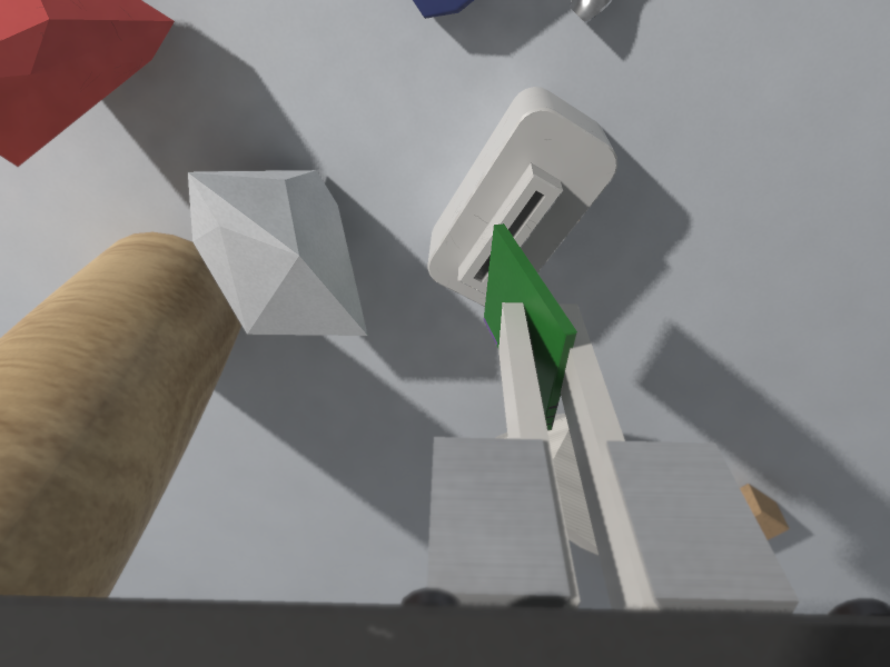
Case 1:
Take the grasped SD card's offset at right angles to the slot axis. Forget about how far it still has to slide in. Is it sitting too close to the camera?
No
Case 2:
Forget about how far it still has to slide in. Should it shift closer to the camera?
Yes
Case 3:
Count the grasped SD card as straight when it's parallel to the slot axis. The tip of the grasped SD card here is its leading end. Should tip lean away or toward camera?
away
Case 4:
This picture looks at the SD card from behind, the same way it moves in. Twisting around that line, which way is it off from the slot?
Counterclockwise.
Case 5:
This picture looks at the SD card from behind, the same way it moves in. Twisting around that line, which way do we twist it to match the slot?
Clockwise.
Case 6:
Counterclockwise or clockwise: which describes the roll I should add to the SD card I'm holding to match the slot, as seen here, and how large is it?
Clockwise, 28°.
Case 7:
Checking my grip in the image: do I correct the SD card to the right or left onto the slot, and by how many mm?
Right, 4 mm
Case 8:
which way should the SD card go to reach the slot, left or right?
right
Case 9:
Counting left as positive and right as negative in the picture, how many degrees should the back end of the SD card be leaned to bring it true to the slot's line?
18°
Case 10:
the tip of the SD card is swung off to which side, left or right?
left
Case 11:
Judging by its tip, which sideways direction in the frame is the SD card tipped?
Left
